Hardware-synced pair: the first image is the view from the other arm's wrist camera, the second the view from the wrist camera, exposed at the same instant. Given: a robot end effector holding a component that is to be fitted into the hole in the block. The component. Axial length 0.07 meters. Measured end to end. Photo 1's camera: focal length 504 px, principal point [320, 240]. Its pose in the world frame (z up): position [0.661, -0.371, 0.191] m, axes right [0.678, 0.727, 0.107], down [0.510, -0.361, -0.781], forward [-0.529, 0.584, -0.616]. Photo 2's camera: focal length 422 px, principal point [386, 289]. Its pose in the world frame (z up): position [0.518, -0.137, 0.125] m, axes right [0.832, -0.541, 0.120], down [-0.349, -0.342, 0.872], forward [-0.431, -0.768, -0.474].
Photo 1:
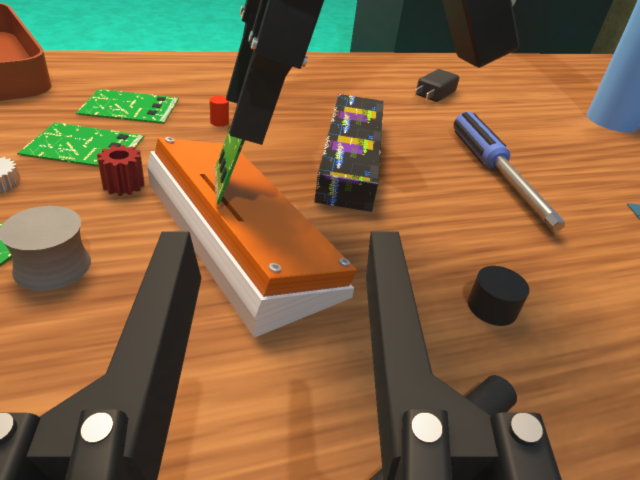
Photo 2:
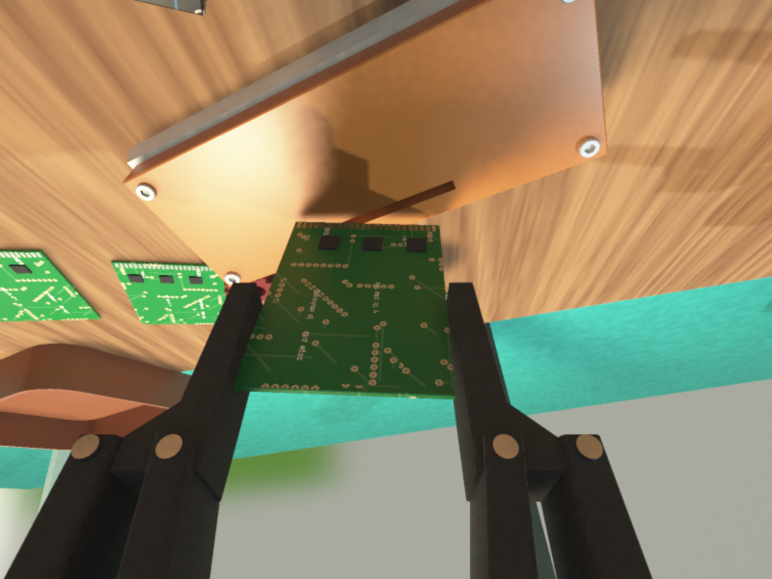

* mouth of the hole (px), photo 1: [220, 196]
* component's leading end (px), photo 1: [216, 185]
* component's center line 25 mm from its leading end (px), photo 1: [232, 145]
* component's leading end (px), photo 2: [367, 224]
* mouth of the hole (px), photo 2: [382, 211]
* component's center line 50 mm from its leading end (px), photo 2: [351, 329]
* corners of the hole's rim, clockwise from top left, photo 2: [315, 232], [452, 180], [456, 189], [321, 239]
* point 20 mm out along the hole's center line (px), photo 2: [382, 249]
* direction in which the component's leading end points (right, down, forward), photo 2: [0.05, -0.65, 0.76]
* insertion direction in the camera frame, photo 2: [0.00, -0.72, 0.70]
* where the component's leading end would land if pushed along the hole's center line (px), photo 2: [367, 218]
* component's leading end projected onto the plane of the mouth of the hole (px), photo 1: [214, 190]
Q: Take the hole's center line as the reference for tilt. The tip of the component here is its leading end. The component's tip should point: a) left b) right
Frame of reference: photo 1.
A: b
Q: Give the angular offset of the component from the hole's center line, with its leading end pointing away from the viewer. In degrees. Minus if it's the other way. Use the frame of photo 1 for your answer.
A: -3.3
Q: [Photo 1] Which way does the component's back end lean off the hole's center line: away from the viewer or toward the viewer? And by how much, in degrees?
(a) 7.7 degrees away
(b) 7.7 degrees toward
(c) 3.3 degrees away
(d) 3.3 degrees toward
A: c
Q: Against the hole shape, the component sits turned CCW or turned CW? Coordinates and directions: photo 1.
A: CW
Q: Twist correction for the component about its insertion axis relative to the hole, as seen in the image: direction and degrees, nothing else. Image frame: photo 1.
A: counterclockwise 24.4°
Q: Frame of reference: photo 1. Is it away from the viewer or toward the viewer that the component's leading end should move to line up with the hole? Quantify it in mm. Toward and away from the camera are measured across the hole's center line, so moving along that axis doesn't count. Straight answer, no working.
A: toward, 4.9 mm
